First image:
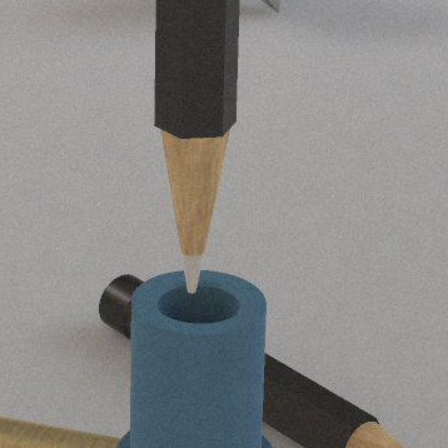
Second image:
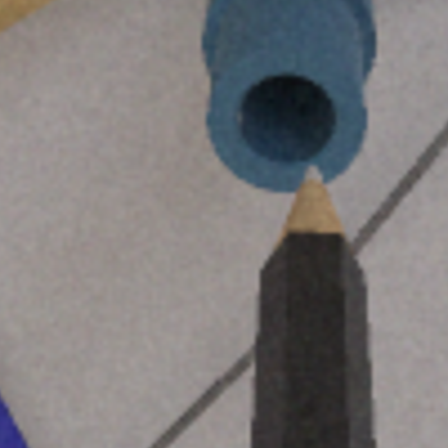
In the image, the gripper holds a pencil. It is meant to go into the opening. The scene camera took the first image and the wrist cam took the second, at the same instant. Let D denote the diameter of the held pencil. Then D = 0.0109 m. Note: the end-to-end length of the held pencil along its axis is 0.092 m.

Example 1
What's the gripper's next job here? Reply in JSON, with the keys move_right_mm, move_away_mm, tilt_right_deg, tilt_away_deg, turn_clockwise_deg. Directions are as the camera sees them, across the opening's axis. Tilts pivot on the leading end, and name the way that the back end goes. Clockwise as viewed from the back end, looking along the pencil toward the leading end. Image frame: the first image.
{"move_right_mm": 1.0, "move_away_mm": 5.0, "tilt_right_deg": 0, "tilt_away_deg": 0, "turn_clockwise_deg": 0}
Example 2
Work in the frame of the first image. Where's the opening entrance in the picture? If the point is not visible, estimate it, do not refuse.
(198, 301)
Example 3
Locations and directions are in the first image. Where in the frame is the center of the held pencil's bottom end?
(191, 291)
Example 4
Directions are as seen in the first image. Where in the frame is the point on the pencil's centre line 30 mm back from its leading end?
(196, 85)
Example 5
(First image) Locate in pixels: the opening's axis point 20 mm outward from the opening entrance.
(201, 169)
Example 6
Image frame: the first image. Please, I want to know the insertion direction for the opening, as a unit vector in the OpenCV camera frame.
[-0.01, 0.94, 0.34]
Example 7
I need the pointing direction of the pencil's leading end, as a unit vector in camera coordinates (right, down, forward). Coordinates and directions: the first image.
[-0.01, 0.94, 0.34]
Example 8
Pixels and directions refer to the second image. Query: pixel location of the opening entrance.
(286, 121)
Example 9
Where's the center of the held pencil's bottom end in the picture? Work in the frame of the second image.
(312, 169)
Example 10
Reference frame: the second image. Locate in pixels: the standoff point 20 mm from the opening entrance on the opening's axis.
(284, 197)
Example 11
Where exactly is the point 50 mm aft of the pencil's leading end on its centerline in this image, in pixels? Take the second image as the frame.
(313, 409)
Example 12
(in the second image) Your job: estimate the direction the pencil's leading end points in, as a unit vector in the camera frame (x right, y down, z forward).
[0.00, -0.46, 0.89]
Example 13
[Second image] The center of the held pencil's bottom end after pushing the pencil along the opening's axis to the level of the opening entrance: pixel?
(312, 154)
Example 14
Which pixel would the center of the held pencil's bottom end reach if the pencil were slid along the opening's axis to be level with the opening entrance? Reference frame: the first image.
(191, 318)
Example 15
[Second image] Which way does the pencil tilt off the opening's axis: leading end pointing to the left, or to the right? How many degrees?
0°
